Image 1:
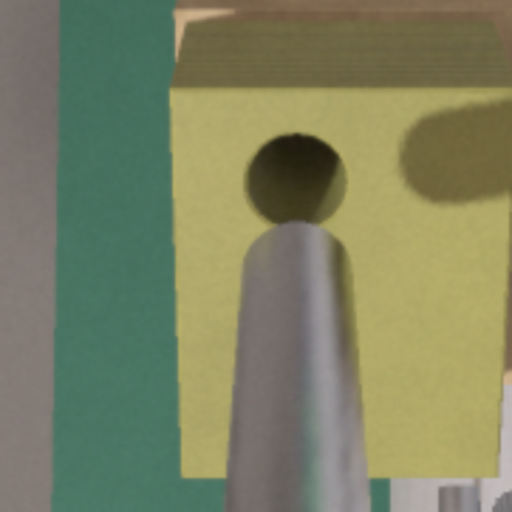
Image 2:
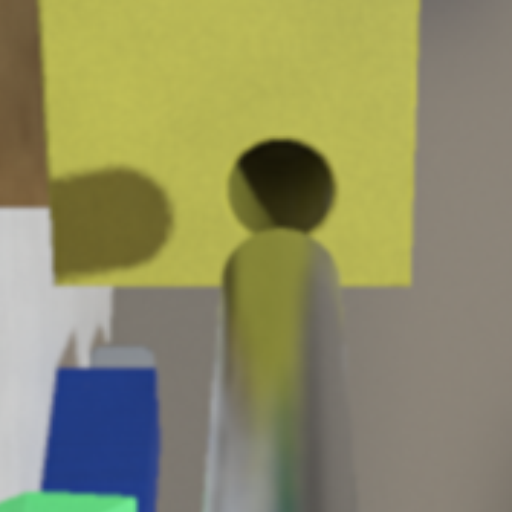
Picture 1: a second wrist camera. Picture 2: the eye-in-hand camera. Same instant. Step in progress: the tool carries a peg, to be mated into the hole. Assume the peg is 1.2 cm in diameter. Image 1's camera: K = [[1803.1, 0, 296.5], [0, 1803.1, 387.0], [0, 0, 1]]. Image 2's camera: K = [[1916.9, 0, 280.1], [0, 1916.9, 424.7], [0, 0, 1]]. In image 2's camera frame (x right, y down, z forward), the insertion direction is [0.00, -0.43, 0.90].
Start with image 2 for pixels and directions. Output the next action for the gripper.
It's lined up and straight, so push it straight in.
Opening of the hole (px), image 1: (297, 183)
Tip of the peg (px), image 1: (297, 274)
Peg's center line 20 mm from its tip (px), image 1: (297, 351)
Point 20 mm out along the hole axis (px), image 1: (296, 241)
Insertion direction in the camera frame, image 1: [0.00, -0.43, 0.90]
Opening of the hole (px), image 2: (280, 191)
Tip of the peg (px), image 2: (280, 285)
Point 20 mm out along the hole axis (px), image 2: (281, 252)
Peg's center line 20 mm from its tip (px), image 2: (280, 365)
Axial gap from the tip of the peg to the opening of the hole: 30.0 mm
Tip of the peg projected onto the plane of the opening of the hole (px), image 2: (279, 190)
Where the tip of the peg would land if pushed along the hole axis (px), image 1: (297, 183)
